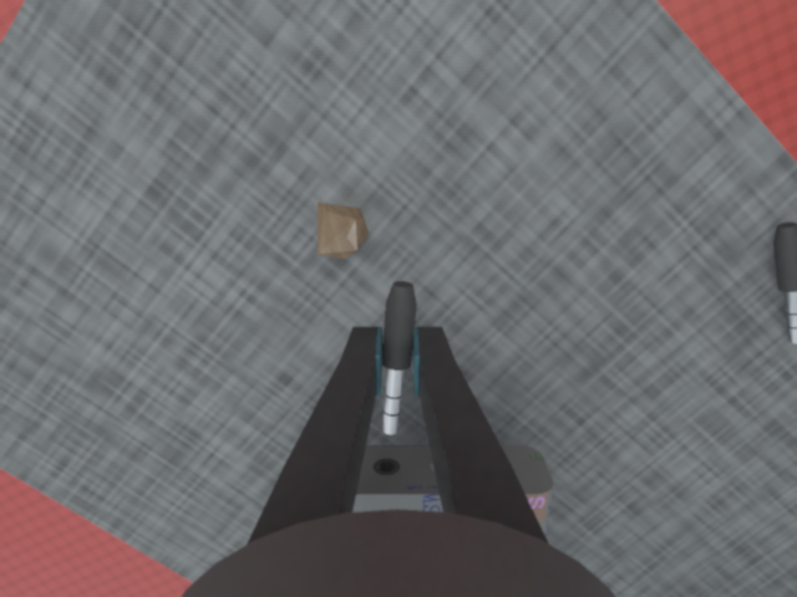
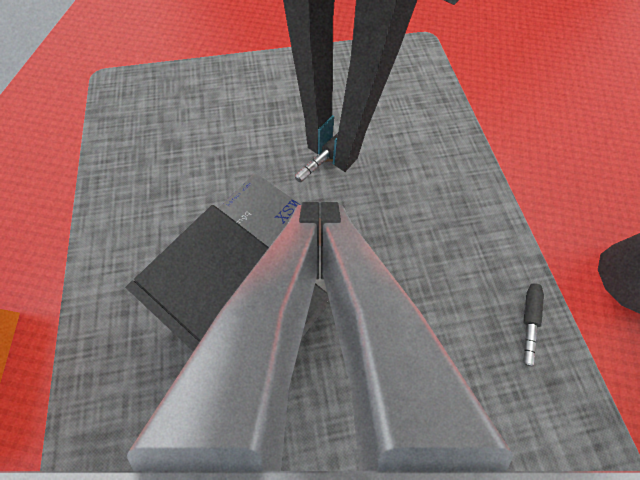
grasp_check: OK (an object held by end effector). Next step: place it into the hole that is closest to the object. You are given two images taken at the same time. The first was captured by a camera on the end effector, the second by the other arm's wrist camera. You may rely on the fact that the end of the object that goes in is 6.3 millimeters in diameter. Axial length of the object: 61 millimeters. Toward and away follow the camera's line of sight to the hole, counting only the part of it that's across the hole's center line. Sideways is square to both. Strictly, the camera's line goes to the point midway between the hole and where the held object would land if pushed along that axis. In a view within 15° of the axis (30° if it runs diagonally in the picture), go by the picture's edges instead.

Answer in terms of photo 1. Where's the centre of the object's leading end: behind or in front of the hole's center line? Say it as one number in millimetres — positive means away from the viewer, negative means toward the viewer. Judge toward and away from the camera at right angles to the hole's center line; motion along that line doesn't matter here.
-3

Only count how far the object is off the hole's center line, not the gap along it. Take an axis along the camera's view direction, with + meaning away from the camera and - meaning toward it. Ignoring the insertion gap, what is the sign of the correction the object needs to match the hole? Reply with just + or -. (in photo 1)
+

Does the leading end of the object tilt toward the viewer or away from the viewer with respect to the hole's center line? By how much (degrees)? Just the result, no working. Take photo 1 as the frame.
0°

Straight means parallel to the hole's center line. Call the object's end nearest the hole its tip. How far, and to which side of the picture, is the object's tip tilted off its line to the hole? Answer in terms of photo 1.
5° to the left

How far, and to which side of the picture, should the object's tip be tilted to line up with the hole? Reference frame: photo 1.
5° to the right

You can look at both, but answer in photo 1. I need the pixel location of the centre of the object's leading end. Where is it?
[390, 431]

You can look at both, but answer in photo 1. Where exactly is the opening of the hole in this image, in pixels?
[386, 466]

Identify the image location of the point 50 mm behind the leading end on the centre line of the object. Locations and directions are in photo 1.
[400, 313]

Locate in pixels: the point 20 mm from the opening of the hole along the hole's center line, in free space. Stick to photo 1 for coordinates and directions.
[386, 424]

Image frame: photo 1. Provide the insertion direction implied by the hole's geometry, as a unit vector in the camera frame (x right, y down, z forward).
[0.00, 0.94, 0.34]

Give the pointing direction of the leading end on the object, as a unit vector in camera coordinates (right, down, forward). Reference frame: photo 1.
[-0.08, 0.94, 0.34]

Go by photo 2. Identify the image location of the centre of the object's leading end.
[297, 179]

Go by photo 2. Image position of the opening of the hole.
[277, 199]

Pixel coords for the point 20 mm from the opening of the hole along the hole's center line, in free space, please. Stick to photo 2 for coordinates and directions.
[296, 179]

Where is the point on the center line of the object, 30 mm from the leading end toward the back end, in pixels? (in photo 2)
[327, 152]

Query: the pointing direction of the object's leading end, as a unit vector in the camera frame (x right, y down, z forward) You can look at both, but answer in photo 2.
[-0.68, 0.68, -0.29]

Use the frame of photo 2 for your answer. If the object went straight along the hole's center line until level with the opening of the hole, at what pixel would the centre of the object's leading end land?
[278, 198]

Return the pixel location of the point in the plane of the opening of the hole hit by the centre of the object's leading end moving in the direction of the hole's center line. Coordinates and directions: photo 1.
[390, 471]

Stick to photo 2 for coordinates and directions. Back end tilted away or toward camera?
toward

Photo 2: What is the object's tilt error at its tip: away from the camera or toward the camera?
The tip is off by 2° away from the camera.
